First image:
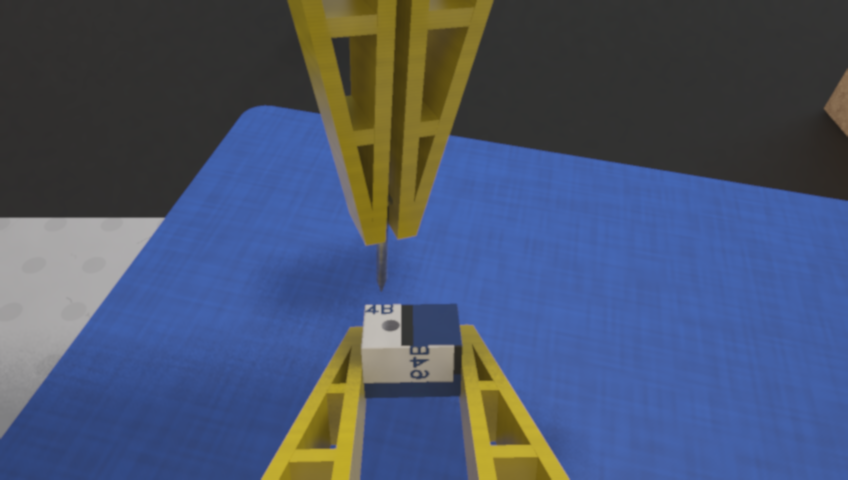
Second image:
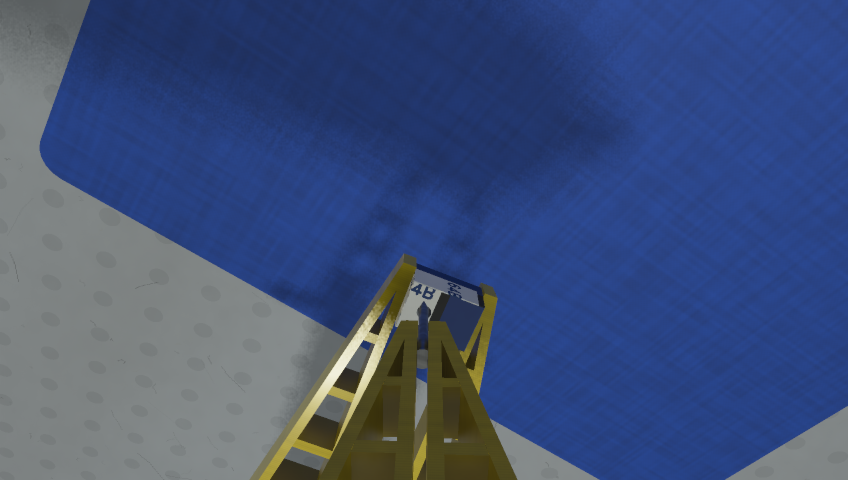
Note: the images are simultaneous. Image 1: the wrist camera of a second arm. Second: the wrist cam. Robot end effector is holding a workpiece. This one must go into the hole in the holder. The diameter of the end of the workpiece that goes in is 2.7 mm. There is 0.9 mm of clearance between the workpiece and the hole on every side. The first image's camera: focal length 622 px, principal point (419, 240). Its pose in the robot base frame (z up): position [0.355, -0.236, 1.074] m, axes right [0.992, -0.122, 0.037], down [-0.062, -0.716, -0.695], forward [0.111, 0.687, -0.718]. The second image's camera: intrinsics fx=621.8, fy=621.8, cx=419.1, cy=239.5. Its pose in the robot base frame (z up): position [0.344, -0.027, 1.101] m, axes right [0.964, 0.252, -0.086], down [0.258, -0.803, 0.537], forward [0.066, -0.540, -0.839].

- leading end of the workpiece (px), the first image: (381, 291)
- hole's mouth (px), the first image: (390, 325)
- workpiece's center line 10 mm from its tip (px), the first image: (381, 259)
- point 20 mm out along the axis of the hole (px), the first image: (387, 255)
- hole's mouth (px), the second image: (423, 312)
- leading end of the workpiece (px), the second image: (423, 301)
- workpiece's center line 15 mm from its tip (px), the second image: (423, 329)
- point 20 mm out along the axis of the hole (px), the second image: (422, 342)
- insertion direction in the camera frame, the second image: [0.03, -0.31, 0.95]
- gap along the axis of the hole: 6.0 mm
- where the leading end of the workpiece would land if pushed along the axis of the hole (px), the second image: (424, 293)
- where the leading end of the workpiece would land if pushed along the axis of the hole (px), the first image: (382, 311)

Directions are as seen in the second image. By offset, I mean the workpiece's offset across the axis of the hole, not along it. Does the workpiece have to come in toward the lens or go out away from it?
out

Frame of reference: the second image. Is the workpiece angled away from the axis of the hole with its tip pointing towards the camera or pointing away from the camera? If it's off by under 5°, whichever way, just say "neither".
towards

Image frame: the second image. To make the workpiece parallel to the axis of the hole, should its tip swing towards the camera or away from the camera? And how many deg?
7.5° away

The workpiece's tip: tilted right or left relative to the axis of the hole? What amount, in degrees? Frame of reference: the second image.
0.7° left
